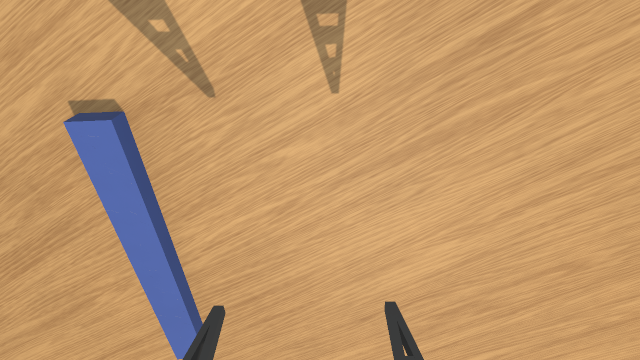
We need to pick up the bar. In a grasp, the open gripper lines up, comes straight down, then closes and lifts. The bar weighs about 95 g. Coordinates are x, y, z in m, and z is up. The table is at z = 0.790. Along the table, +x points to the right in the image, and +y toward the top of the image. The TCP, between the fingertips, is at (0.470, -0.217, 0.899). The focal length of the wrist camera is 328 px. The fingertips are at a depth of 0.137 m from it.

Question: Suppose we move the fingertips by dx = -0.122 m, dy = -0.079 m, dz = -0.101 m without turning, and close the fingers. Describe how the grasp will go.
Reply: It's held firmly, and lifts cleanly.

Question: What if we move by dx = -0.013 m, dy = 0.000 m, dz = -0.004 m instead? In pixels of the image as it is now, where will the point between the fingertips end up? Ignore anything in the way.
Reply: (275, 298)

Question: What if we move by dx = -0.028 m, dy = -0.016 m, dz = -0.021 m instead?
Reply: (249, 292)

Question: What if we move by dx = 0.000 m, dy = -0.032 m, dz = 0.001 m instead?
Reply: (305, 352)

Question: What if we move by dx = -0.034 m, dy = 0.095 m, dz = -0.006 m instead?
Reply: (175, 70)
